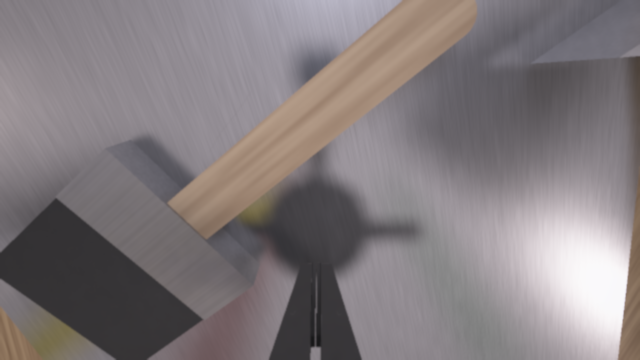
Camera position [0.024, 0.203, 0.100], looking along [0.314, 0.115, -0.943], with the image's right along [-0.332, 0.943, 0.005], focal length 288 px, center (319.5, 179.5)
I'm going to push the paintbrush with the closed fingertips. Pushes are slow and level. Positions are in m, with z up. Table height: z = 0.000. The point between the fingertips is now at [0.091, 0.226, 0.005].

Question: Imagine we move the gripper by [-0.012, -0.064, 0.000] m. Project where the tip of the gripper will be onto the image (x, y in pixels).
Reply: [158, 192]

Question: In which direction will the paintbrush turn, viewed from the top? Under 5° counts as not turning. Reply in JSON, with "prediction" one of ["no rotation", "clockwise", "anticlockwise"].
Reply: {"prediction": "anticlockwise"}
